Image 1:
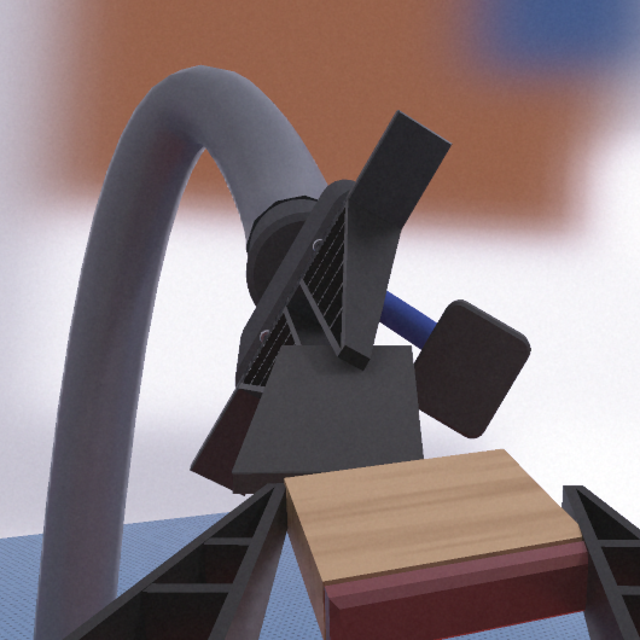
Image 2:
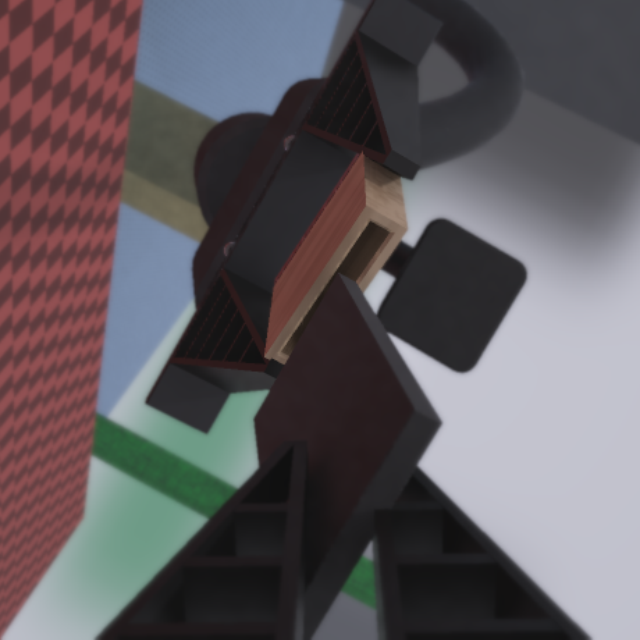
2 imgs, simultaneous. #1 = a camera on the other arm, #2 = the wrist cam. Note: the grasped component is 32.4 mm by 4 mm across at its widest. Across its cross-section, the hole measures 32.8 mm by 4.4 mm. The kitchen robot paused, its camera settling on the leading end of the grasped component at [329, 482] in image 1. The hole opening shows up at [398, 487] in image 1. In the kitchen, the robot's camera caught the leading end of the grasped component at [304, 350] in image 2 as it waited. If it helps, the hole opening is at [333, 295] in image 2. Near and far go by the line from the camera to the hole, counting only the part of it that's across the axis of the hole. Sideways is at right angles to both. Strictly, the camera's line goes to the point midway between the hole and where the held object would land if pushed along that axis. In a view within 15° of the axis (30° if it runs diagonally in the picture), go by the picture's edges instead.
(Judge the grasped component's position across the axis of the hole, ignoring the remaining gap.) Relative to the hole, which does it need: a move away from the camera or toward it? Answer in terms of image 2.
toward
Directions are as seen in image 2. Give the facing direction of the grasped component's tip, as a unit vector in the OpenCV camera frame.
[-0.12, -0.21, 0.97]
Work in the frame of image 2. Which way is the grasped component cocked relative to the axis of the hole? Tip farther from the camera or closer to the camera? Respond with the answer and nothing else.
Farther
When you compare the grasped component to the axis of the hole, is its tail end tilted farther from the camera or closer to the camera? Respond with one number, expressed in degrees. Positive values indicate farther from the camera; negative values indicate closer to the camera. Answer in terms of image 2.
-14
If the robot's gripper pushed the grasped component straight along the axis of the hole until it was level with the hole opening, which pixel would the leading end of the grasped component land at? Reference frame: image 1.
[336, 497]
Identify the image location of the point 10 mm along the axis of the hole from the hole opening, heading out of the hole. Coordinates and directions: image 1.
[382, 462]
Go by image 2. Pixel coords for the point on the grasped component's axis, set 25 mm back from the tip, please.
[317, 394]
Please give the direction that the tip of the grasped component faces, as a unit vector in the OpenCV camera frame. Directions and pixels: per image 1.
[0.04, 0.25, -0.97]
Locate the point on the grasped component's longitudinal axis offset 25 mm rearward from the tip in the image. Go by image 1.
[336, 426]
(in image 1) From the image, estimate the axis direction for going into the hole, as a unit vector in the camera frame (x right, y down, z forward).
[0.31, 0.26, -0.92]
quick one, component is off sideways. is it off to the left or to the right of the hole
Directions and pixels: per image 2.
to the left
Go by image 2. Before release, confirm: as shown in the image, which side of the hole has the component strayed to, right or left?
Left
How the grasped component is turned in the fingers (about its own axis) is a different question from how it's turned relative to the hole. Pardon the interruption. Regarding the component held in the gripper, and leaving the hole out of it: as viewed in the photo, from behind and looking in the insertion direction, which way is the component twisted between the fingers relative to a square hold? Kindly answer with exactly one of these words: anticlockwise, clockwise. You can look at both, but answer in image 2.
clockwise
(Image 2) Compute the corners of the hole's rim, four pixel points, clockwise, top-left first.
[370, 222], [390, 233], [300, 363], [280, 353]
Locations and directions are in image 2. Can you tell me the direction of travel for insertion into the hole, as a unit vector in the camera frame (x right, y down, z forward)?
[0.01, -0.43, 0.90]
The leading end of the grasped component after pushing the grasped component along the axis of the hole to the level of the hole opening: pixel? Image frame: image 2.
[305, 336]
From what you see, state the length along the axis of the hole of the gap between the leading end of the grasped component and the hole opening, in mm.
5.5
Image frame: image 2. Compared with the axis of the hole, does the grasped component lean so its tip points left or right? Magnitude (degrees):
7° left
